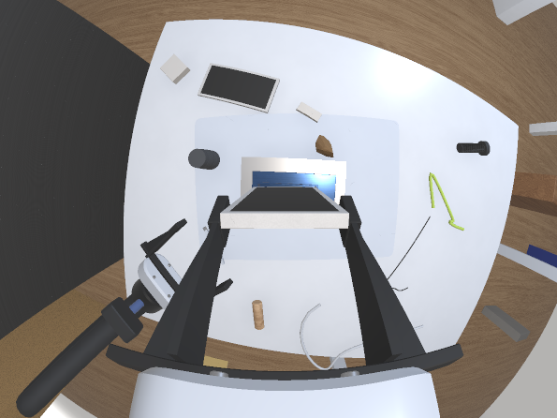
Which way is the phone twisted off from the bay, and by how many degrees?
Counterclockwise, 2°
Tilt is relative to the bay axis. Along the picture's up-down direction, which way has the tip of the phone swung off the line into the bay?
Upward
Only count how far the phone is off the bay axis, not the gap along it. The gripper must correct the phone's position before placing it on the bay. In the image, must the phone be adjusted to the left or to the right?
To the right
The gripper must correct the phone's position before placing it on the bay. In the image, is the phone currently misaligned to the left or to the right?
To the left
